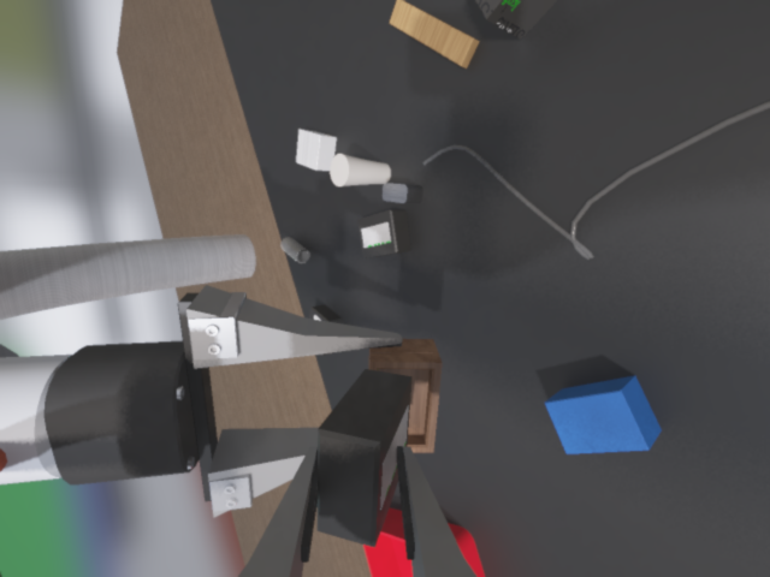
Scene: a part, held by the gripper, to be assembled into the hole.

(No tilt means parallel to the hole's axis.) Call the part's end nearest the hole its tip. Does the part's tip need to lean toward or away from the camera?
It needs to lean toward the camera.
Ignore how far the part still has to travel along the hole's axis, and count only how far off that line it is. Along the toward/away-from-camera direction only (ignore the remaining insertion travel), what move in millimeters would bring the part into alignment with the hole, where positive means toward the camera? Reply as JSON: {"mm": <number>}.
{"mm": -12.2}
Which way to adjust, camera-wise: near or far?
Far.
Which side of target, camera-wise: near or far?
Near.
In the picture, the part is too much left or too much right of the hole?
Too much left
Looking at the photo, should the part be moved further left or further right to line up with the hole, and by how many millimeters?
Further right, 7.1 mm
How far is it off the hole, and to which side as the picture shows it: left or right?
7.1 mm to the left
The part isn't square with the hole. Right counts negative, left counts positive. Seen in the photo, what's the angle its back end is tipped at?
18°
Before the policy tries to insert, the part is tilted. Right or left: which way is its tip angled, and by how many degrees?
Right, 18 degrees
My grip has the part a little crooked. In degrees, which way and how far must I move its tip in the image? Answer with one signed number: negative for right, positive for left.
18°
